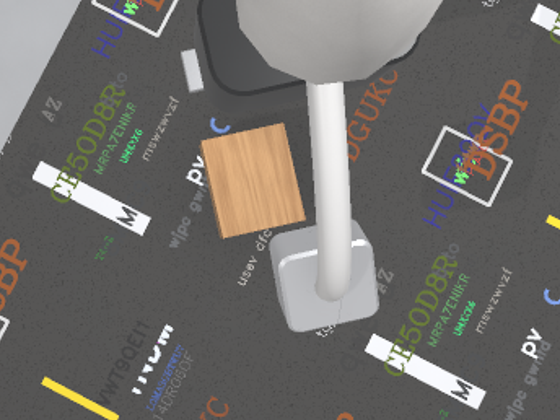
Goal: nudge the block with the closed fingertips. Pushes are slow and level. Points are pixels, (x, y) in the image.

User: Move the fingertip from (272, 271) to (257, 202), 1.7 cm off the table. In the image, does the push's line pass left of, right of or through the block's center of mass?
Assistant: Through it

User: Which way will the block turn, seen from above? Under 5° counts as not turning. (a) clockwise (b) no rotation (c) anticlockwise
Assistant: b
